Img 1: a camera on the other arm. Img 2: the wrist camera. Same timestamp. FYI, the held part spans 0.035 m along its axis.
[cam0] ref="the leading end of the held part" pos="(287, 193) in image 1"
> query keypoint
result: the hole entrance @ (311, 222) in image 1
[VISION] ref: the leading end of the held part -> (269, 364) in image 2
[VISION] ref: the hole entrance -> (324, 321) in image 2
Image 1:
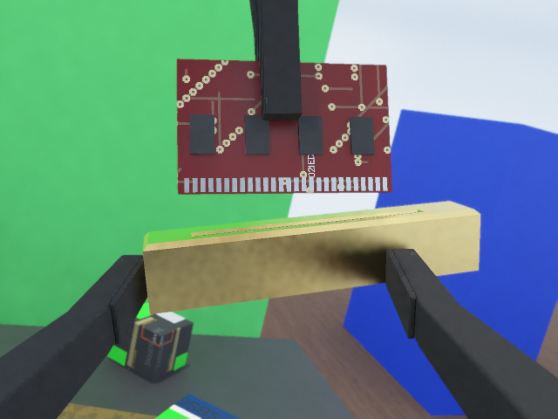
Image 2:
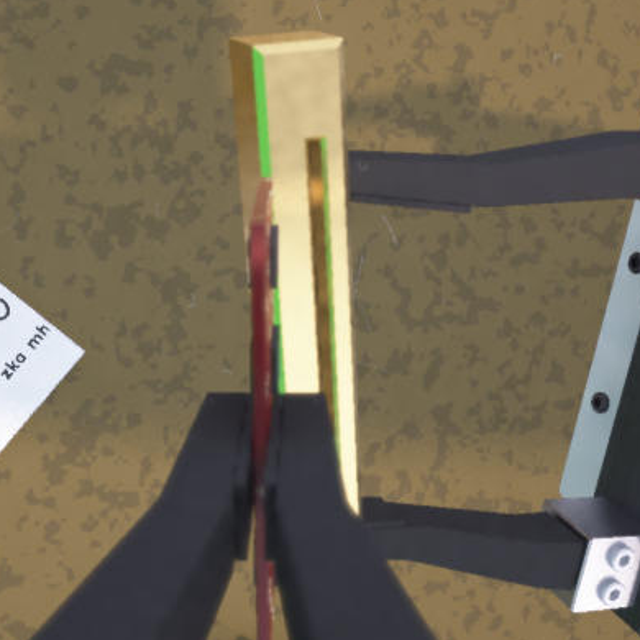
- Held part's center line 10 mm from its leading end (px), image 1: (286, 155)
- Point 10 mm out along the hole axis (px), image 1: (310, 181)
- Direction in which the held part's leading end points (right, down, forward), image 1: [0.03, 1.00, -0.08]
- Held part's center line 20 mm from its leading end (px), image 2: (264, 416)
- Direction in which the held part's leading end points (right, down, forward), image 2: [0.00, -0.27, 0.96]
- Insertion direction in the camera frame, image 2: [-0.29, -0.32, 0.90]
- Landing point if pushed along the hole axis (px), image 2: (259, 350)
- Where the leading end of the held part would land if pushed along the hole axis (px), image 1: (288, 214)
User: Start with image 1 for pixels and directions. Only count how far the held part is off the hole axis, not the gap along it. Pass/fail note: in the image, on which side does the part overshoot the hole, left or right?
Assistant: Left
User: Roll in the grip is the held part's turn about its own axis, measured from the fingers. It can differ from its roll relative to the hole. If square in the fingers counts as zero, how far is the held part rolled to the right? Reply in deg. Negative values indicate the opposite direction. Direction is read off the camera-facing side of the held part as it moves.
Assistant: 0.0
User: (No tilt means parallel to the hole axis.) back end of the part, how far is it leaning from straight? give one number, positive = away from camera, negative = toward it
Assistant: +17.2°
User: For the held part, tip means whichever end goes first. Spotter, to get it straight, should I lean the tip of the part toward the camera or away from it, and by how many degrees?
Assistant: Away from the camera, 17.2°
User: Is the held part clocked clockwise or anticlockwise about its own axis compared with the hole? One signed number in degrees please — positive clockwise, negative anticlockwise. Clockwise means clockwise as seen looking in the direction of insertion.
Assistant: 3.8
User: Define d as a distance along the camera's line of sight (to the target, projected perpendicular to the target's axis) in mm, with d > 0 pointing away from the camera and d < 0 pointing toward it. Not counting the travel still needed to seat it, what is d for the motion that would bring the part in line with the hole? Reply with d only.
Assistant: -9.7
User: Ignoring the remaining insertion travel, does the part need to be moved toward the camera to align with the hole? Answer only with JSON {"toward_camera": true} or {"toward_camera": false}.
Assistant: {"toward_camera": true}
